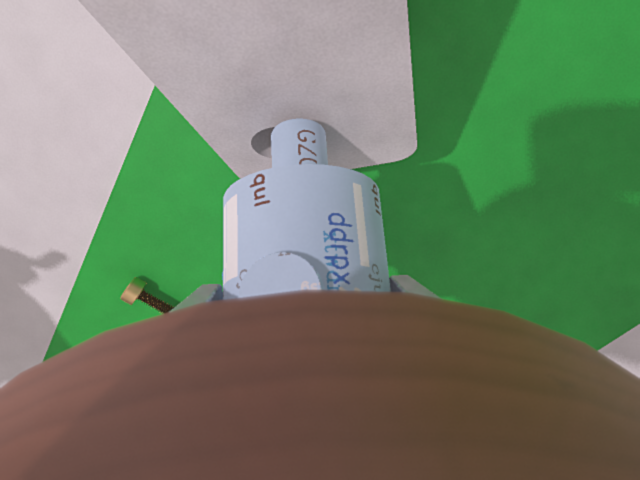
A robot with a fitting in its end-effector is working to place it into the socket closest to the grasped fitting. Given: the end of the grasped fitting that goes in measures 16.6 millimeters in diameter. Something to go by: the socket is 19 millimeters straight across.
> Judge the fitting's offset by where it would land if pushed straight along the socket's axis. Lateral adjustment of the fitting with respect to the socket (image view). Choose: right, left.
Left
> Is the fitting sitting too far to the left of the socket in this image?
No
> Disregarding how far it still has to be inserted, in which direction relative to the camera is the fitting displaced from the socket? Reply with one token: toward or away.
toward
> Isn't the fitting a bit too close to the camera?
Yes
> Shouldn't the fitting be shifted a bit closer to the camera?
No
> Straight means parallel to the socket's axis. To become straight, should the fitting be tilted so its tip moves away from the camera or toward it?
It should be tilted so its tip moves away from the camera.
